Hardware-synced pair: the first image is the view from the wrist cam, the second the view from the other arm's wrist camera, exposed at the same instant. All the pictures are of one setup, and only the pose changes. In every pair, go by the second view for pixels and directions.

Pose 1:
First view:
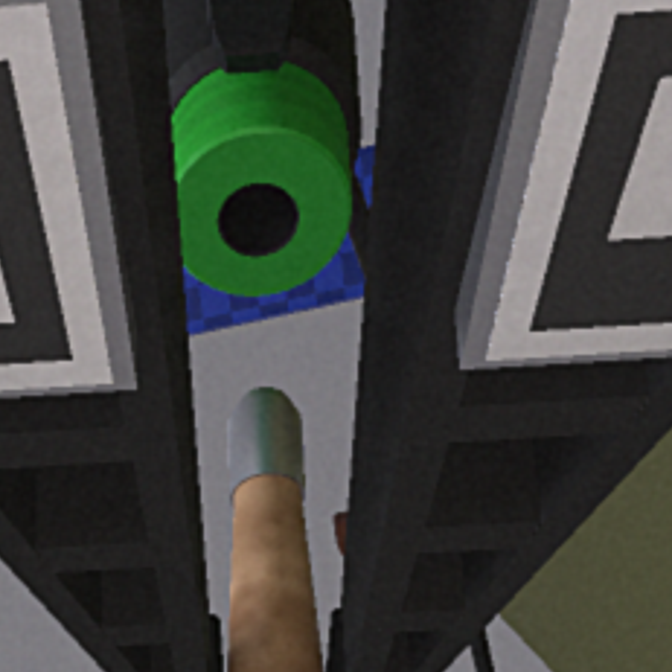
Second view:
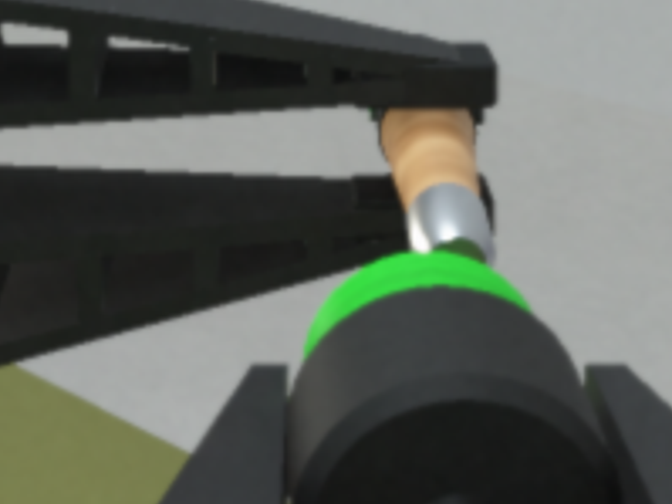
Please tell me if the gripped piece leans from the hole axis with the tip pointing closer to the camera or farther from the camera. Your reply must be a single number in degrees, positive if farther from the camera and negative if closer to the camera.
0

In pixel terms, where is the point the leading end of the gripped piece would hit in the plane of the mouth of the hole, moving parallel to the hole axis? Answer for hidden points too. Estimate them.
(483, 360)

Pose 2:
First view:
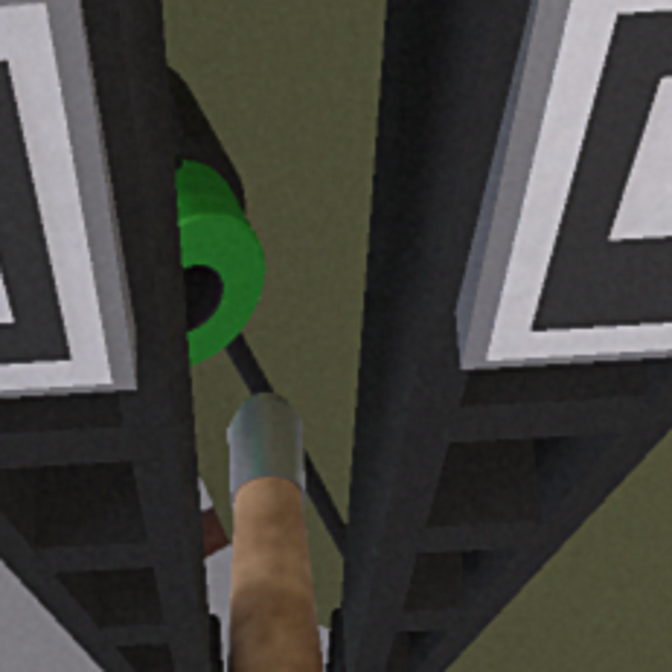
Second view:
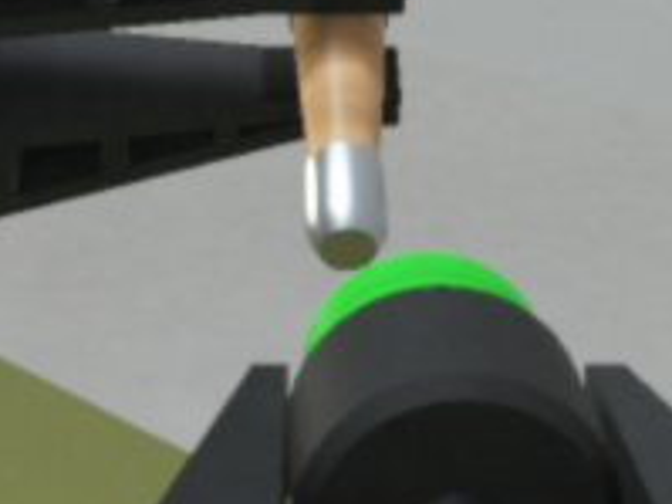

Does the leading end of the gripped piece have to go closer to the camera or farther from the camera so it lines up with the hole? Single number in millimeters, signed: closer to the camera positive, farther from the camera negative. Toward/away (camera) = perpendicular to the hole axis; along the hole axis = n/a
-0.9

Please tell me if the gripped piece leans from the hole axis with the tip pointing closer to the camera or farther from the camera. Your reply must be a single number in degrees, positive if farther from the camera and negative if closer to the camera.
21

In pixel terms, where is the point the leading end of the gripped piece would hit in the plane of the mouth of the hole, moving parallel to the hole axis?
(363, 361)

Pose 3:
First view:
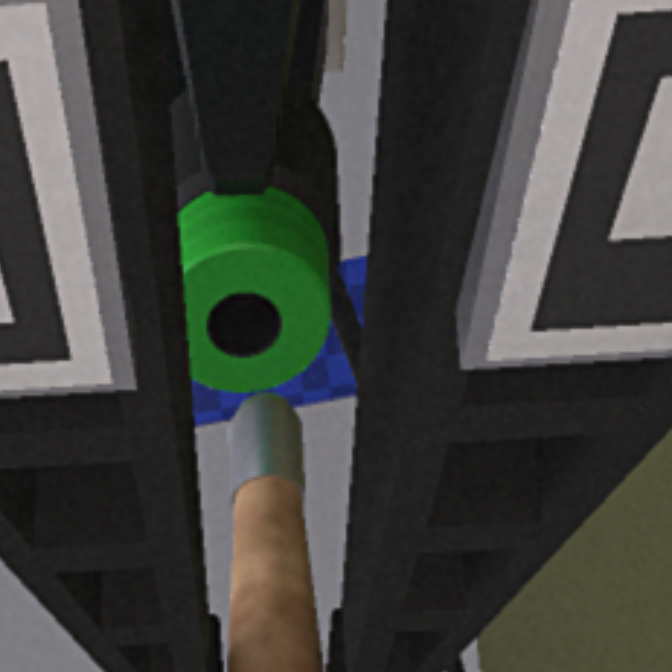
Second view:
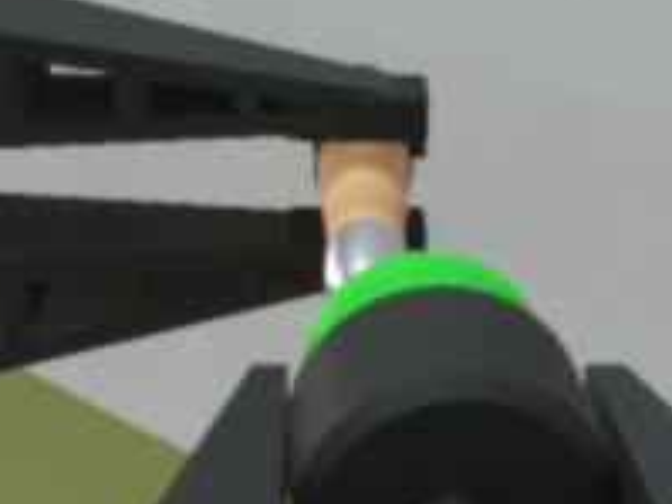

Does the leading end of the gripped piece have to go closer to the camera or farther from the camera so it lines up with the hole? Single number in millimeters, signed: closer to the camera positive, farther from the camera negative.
1.4

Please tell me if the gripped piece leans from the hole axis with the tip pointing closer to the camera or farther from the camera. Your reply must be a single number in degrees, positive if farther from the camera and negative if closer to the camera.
-2

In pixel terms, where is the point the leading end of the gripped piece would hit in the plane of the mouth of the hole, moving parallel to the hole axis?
(380, 387)

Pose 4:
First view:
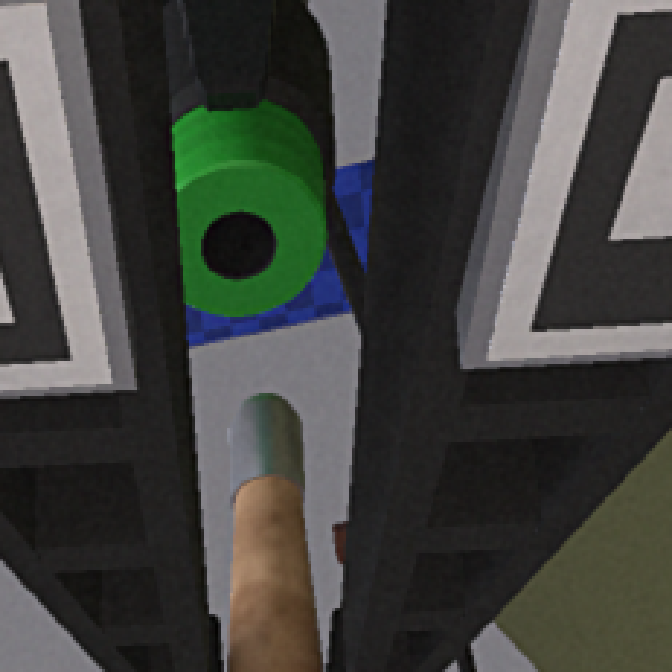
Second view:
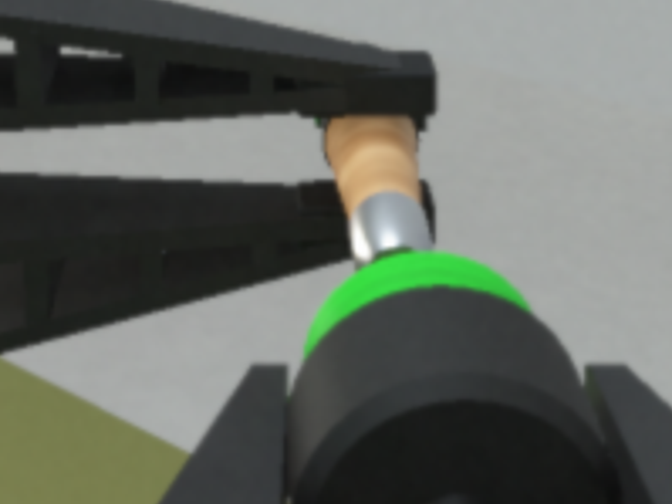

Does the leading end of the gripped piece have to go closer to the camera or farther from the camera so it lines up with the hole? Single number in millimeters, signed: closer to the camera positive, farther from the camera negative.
2.0

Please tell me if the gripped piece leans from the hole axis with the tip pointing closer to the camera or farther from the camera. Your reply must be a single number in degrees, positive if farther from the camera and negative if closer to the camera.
0

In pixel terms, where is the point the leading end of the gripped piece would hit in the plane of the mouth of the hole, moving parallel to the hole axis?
(420, 386)

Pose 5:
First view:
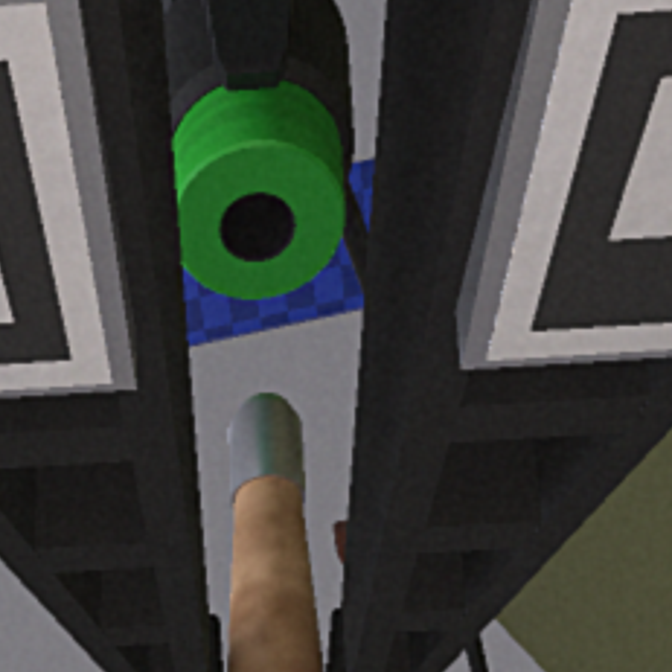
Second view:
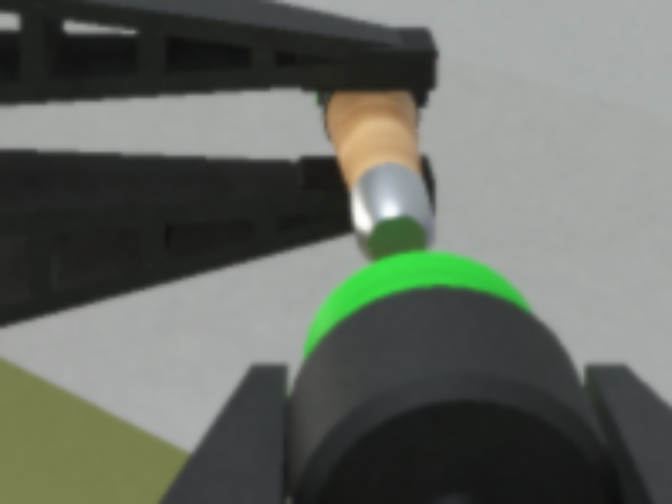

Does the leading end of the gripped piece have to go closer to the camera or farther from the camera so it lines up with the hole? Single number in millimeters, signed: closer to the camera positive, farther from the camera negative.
0.0

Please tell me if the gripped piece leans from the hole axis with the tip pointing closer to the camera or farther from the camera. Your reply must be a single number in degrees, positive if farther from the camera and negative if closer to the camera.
0

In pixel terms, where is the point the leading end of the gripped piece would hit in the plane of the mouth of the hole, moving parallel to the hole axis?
(423, 362)

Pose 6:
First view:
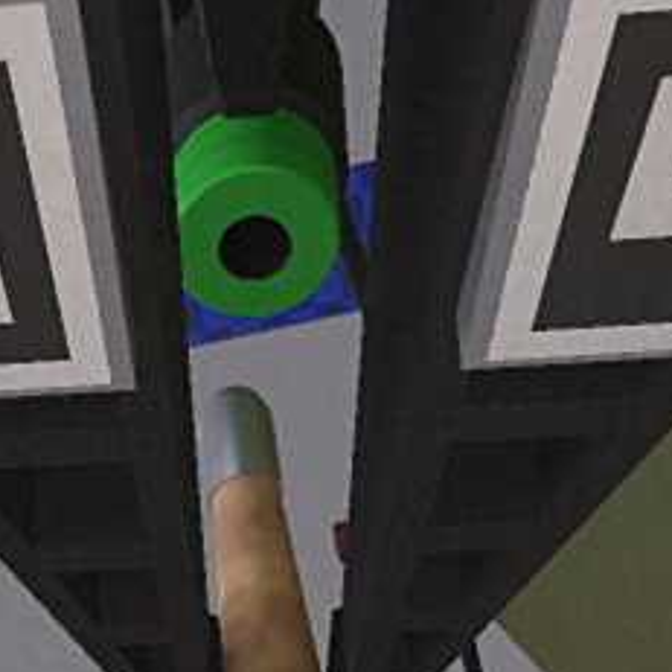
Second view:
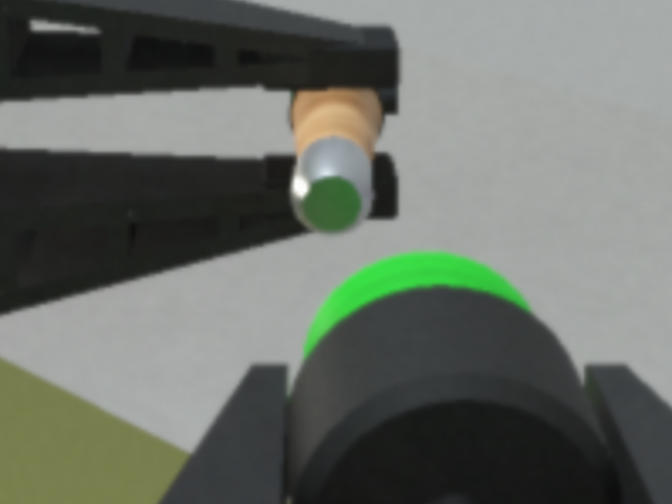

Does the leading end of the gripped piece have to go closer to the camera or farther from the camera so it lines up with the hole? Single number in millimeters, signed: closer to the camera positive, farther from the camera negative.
-3.8

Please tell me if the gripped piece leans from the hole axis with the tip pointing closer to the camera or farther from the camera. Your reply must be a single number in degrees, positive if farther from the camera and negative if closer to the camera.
-6

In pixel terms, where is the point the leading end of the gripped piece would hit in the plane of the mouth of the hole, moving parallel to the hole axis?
(347, 329)
